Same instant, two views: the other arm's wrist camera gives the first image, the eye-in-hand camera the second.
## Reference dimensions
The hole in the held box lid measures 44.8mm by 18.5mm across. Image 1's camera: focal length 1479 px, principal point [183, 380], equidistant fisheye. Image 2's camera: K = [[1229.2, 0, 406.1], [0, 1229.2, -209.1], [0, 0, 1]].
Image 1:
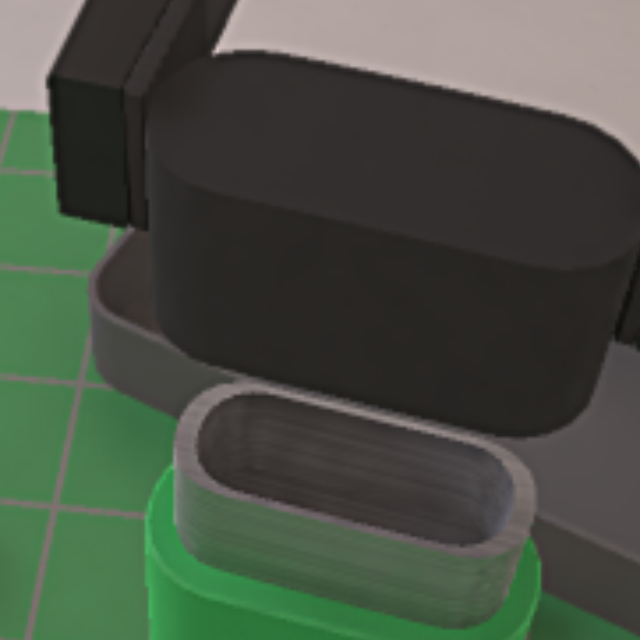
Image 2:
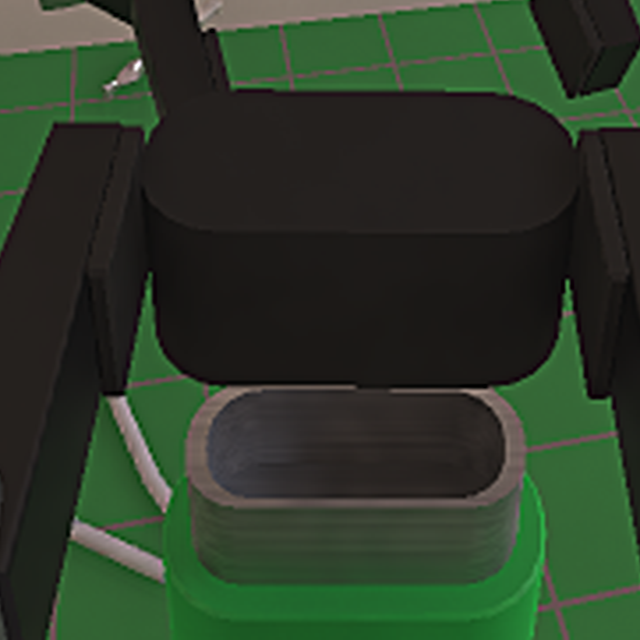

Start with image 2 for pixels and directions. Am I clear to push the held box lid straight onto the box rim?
Yes. It's lined up and straight, so slide it straight on.
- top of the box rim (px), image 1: [355, 467]
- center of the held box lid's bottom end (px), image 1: [375, 327]
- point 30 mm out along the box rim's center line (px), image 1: [380, 292]
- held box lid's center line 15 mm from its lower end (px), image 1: [389, 224]
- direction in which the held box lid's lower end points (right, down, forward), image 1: [0.01, 0.62, 0.78]
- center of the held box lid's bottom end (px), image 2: [358, 310]
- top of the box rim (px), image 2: [356, 442]
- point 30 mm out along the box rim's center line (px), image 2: [359, 279]
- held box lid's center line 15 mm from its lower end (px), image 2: [360, 218]
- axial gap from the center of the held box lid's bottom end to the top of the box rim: 24.8 mm
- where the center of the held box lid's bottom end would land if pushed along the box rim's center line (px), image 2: [356, 442]
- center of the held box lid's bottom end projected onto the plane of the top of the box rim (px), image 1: [355, 467]
